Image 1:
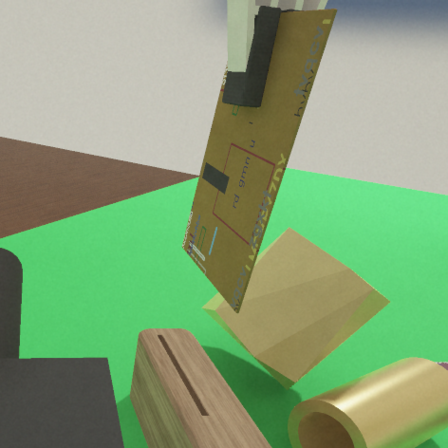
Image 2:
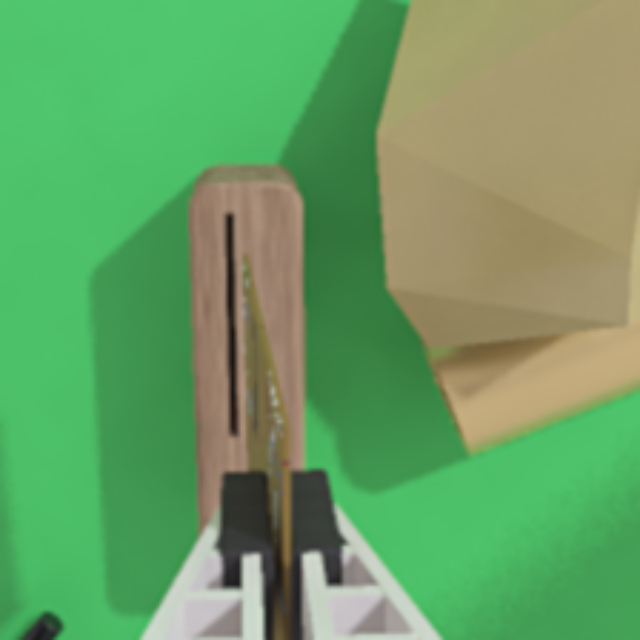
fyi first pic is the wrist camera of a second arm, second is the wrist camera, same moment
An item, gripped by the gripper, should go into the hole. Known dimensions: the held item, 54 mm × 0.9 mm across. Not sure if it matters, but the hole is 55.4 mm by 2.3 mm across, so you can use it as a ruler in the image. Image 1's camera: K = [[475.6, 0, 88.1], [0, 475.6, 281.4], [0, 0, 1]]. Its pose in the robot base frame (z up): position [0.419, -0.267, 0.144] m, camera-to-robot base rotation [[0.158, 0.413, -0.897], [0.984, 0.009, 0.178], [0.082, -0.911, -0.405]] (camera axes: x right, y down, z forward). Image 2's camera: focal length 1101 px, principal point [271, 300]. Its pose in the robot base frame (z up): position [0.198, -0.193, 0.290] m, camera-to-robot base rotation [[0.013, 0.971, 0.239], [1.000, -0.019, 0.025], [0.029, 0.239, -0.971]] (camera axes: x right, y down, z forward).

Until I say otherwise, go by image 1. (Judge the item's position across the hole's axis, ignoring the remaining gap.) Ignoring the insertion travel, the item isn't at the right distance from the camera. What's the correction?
Bring it closer to the camera.

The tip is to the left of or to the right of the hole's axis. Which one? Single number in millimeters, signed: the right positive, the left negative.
3.1

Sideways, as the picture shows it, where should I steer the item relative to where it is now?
Further left

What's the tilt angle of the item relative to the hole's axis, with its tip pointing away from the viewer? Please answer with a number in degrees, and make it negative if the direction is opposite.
1

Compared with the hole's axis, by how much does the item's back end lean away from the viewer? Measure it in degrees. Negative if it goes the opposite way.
-1

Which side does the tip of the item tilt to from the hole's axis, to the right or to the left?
Left
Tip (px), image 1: [206, 276]
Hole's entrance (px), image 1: [179, 369]
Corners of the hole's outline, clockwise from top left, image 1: [157, 334], [162, 334], [208, 414], [202, 415]
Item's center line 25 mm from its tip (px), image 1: [224, 212]
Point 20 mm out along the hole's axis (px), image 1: [187, 326]
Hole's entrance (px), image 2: [231, 328]
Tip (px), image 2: [247, 381]
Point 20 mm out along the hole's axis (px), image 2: [230, 352]
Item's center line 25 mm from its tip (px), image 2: [255, 431]
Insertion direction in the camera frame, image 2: [-0.03, -0.24, 0.97]
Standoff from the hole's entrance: 41.5 mm
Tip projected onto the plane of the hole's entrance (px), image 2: [246, 328]
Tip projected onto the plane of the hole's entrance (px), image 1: [187, 369]
